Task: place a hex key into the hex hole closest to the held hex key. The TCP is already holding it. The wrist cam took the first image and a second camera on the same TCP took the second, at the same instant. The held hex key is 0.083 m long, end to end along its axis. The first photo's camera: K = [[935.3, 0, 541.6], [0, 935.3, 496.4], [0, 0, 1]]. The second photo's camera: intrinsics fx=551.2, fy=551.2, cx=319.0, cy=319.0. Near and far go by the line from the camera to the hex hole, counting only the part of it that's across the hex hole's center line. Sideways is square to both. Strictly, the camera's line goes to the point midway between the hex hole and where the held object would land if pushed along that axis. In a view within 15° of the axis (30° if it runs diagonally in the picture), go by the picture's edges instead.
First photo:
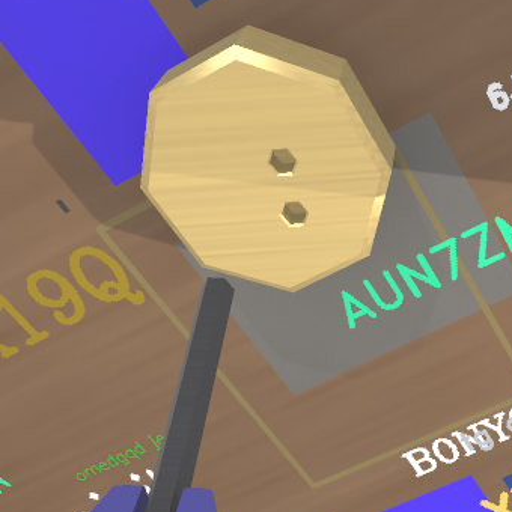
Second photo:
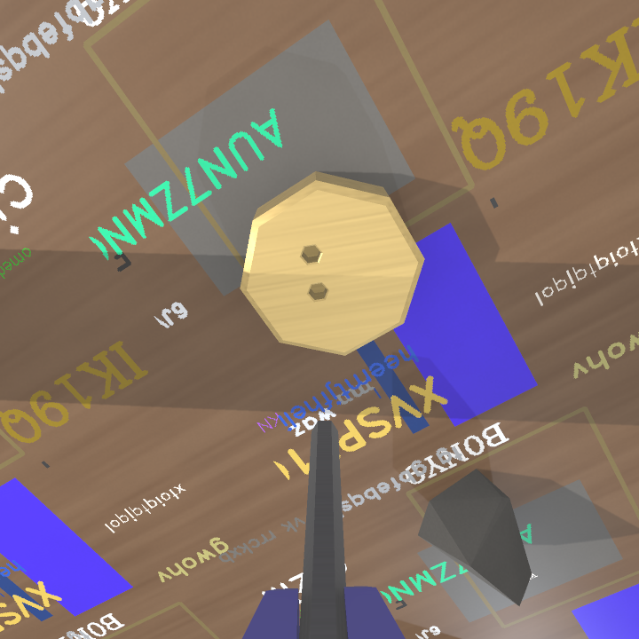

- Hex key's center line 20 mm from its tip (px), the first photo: [196, 380]
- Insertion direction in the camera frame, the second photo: [-0.01, -0.41, 0.91]
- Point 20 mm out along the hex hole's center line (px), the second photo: [318, 321]
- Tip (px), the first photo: [218, 287]
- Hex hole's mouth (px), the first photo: [282, 162]
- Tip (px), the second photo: [324, 430]
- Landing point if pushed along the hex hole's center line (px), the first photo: [278, 145]
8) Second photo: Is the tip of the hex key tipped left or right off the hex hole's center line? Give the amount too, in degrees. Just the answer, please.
Right, 1°
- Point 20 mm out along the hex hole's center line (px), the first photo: [266, 202]
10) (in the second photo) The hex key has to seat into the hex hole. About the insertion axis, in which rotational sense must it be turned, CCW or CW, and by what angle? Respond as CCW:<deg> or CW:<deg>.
CCW:8
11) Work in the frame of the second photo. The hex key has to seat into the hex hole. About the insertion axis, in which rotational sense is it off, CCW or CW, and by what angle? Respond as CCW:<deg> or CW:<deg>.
CW:8
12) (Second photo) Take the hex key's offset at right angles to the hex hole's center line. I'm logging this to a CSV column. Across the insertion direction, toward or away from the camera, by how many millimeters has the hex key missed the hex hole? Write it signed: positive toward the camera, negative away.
-3.3
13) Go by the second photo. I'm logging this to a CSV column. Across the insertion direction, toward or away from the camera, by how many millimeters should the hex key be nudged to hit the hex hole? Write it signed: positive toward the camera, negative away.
3.3
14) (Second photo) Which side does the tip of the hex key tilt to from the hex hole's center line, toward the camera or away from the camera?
Away
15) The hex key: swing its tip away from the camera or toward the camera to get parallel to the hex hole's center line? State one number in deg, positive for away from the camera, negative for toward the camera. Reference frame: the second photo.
-11
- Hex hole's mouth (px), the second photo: [318, 292]
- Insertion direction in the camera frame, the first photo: [-0.07, -0.64, 0.76]
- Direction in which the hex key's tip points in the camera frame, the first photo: [-0.06, -0.78, 0.63]
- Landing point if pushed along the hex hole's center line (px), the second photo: [320, 303]
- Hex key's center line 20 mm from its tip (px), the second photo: [324, 489]
